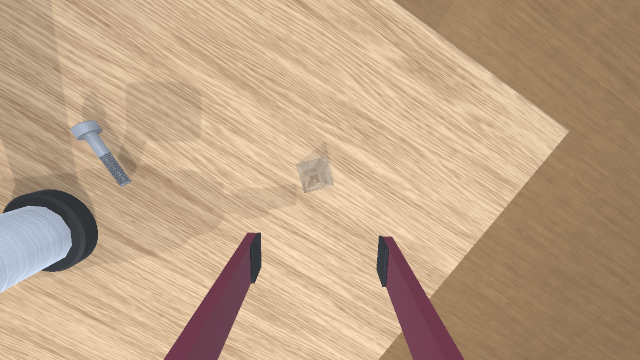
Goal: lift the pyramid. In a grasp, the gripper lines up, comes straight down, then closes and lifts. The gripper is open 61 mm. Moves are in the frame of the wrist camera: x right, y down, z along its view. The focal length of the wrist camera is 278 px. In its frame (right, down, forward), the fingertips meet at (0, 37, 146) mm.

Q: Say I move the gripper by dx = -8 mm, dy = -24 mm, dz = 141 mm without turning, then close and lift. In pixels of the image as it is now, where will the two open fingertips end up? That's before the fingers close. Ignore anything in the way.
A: (282, 191) and (341, 193)

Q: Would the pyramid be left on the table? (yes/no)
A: yes
